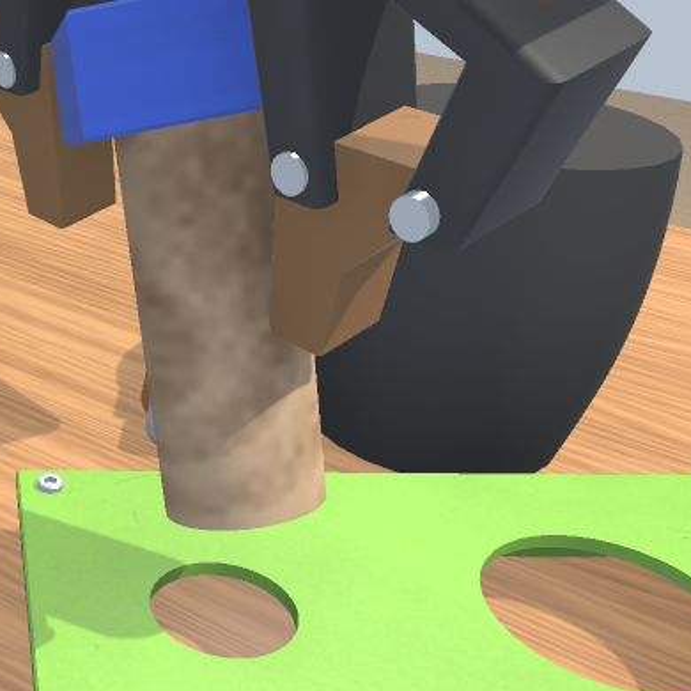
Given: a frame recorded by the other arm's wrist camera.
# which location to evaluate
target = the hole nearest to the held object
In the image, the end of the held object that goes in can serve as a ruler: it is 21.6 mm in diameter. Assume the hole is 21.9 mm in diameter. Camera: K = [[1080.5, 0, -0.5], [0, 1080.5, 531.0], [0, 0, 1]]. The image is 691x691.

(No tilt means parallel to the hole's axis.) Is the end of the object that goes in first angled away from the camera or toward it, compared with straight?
toward
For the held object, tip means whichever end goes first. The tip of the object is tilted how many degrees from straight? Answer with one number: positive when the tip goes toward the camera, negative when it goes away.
+13.0°
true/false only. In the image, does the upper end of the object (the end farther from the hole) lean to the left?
true
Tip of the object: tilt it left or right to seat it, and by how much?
Left by 16.4°
